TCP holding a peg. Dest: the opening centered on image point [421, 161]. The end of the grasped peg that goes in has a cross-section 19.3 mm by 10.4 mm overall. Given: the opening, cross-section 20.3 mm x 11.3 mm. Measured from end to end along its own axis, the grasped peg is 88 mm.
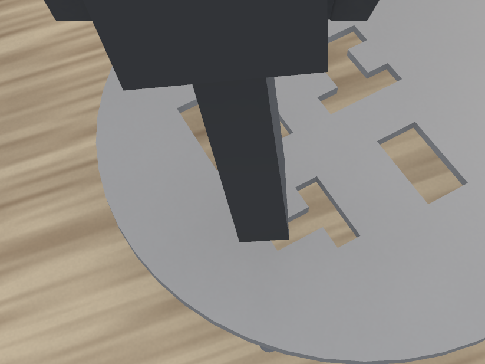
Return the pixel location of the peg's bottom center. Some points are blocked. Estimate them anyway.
(262, 199)

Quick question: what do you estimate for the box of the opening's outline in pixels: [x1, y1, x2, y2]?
[376, 121, 467, 204]

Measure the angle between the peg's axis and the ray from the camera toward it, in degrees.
27°

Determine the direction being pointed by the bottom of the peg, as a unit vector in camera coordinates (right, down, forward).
[0.15, 0.48, 0.87]

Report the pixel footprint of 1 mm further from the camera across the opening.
3.5

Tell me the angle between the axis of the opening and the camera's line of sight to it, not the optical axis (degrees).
34°

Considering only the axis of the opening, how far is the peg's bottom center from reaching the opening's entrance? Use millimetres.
12.9 mm

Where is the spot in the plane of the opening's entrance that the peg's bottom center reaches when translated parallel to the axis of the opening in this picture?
(262, 226)

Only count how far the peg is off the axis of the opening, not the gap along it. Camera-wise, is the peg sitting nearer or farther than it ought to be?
nearer

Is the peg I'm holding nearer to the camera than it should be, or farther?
It's nearer than it should be.

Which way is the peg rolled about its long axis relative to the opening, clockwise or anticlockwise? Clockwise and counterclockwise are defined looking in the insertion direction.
clockwise

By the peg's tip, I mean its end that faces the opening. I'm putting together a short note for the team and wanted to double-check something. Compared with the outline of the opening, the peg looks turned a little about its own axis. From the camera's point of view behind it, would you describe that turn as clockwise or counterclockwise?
Clockwise

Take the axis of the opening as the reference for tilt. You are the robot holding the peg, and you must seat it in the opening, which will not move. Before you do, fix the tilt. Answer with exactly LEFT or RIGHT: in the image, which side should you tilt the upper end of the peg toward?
RIGHT

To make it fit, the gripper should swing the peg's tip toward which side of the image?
Left

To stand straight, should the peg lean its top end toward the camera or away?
away

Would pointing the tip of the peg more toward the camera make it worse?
No

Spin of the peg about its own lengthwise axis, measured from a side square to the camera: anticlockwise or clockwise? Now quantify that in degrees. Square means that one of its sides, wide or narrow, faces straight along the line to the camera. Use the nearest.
clockwise, 8°
